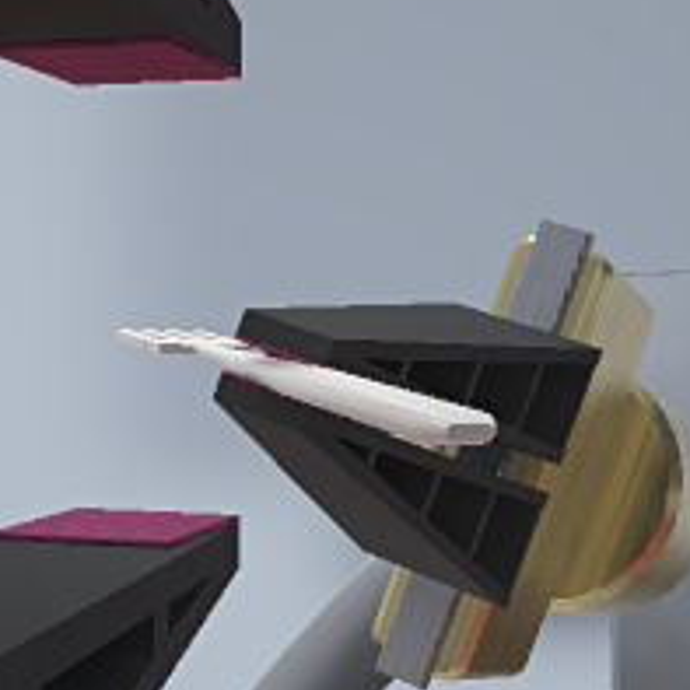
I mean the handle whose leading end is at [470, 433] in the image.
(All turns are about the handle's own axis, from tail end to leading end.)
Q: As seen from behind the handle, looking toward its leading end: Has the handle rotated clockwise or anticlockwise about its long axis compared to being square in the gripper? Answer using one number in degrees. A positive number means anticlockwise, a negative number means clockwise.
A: -19
